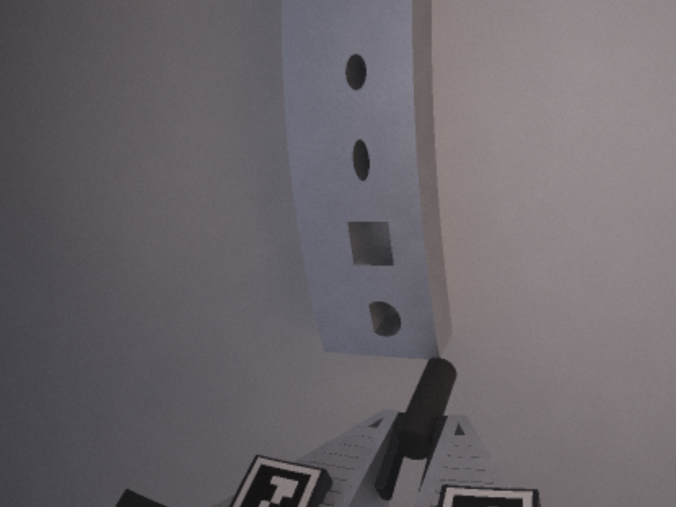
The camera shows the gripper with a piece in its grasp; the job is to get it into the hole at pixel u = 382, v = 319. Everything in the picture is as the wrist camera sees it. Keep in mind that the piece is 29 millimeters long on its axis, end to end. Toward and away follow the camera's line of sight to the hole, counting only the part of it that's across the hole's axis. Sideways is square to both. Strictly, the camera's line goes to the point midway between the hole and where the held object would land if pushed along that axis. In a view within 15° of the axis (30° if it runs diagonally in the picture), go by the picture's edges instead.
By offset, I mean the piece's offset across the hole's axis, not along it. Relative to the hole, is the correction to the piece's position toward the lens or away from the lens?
Toward the lens
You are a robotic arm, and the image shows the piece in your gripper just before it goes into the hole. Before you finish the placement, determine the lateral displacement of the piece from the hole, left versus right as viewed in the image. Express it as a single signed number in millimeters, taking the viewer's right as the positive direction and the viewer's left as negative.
+20.0 mm
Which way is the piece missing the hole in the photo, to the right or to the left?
It's missing it to the right.
